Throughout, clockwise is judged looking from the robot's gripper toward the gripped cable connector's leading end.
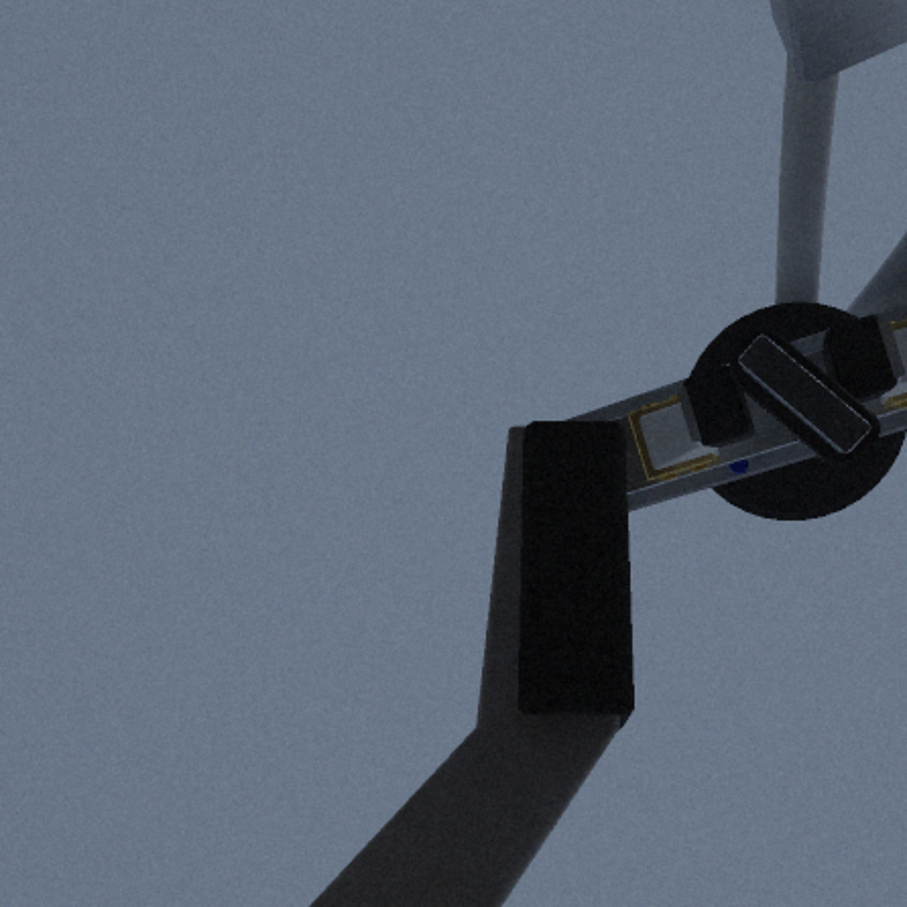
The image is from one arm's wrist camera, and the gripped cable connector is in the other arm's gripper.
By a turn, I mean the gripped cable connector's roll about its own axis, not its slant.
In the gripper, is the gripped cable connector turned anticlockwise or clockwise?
Clockwise
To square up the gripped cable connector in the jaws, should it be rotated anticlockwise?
Yes
